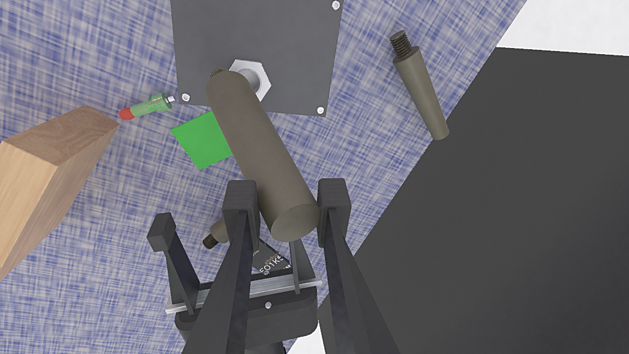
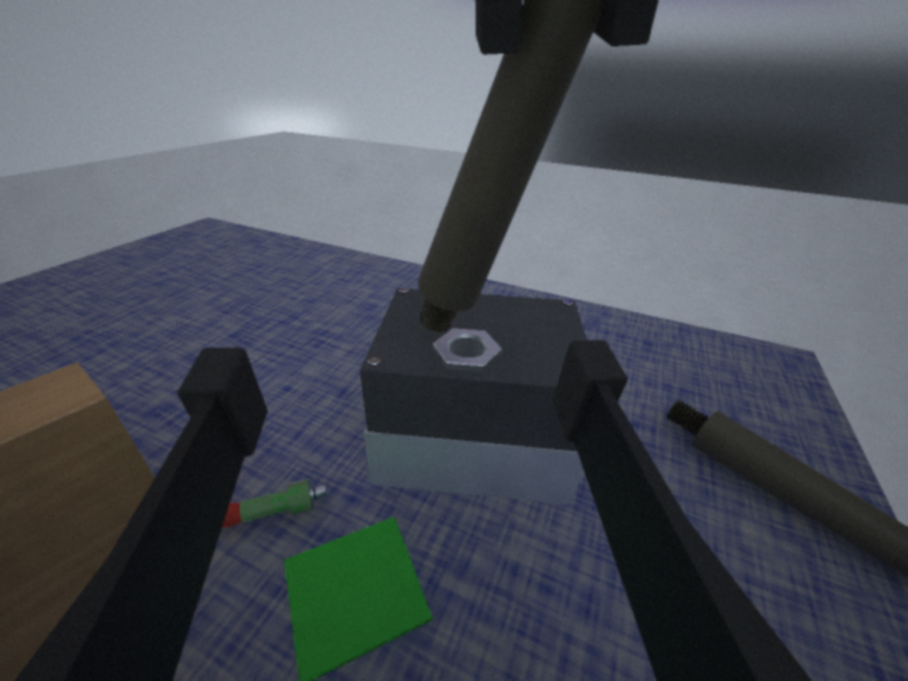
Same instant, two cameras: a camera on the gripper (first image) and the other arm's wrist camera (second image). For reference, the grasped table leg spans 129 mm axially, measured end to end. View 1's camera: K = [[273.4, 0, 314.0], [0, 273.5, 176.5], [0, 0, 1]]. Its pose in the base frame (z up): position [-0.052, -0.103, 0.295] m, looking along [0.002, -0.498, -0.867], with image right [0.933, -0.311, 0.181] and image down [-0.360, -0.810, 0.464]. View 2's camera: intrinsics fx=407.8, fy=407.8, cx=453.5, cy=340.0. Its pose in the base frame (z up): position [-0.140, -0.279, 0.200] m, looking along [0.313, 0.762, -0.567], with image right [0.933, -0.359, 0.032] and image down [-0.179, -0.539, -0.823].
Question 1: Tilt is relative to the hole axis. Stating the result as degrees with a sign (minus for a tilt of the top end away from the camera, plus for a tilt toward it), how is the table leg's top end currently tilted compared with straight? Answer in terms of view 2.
+14°
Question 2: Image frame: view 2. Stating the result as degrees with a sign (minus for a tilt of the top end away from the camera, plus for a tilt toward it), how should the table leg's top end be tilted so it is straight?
-14°
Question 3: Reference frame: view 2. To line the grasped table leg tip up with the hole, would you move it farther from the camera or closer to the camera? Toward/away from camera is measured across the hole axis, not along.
closer
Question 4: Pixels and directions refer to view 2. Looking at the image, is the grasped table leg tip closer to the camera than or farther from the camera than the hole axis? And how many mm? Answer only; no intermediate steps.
farther, 3.7 mm
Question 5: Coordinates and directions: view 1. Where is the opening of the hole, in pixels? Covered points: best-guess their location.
[247, 83]
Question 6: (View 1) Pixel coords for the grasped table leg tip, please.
[222, 79]
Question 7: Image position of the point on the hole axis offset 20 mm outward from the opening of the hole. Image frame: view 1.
[246, 88]
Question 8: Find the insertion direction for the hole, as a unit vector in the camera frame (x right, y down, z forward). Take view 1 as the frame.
[-0.18, -0.46, 0.87]
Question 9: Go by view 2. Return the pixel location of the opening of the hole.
[467, 345]
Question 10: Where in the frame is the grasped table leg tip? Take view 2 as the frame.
[435, 321]
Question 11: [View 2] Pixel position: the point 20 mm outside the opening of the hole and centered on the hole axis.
[469, 309]
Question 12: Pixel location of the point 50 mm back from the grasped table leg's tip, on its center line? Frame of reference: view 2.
[469, 235]
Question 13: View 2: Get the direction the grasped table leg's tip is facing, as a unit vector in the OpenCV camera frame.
[-0.30, 0.63, 0.72]
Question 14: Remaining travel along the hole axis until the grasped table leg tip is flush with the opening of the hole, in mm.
11.0 mm
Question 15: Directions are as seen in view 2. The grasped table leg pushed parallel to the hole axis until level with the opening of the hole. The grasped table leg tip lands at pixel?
[434, 340]
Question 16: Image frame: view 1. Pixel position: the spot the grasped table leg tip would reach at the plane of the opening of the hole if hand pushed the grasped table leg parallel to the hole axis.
[223, 77]
